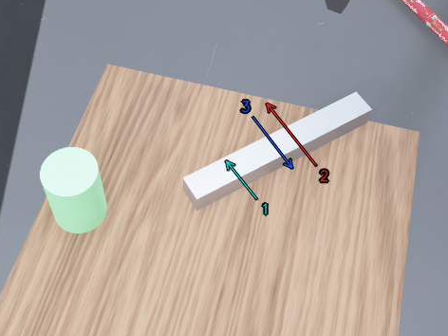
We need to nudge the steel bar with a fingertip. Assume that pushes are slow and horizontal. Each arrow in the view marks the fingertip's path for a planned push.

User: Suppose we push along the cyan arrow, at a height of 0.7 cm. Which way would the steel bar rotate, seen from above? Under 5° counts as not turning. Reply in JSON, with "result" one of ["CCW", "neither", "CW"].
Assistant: {"result": "CW"}
